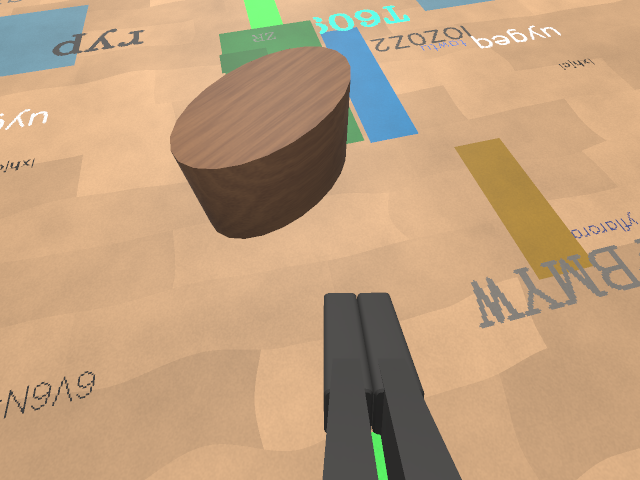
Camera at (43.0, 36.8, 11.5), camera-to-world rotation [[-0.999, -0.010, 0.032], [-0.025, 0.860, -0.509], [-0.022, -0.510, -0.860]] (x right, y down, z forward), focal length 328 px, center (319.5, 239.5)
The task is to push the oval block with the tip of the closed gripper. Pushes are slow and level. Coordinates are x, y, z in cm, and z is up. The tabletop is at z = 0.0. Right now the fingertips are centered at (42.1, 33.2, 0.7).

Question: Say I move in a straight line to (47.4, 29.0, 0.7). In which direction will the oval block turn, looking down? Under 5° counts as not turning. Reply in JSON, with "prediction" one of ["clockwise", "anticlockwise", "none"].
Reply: {"prediction": "clockwise"}

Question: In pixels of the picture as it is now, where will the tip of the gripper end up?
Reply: (226, 208)

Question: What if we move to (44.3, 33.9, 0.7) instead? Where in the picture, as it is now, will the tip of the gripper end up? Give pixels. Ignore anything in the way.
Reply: (290, 328)
